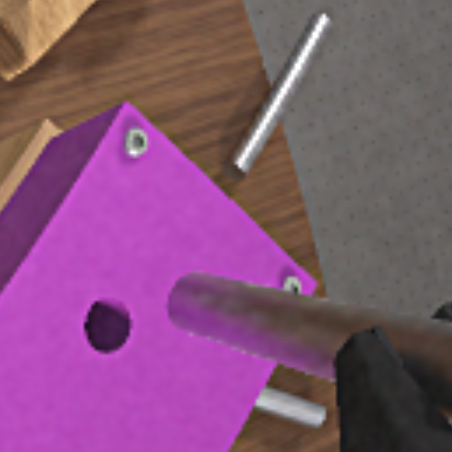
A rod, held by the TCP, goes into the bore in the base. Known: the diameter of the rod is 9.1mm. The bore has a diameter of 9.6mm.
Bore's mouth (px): [108, 325]
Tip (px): [193, 301]
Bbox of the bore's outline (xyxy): [84, 297, 131, 353]
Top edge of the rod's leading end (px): [192, 272]
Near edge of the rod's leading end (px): [167, 305]
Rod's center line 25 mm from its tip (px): [268, 322]
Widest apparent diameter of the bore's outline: 56 px
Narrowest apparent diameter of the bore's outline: 46 px
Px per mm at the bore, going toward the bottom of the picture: 5.8
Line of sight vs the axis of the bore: 33 degrees
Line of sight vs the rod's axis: 26 degrees
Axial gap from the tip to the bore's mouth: 24 mm
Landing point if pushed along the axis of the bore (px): [108, 319]
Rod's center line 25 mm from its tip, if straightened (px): [301, 276]

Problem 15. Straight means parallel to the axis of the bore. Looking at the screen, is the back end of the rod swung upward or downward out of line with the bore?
downward

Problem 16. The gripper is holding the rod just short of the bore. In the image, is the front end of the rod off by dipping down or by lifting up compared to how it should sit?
up

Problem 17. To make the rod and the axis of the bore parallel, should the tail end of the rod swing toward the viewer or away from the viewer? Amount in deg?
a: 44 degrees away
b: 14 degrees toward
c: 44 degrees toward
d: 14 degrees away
d

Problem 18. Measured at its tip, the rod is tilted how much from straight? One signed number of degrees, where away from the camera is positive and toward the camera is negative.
+14°

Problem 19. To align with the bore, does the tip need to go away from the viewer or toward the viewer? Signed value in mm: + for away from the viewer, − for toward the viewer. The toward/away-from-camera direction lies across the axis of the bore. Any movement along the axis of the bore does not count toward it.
0
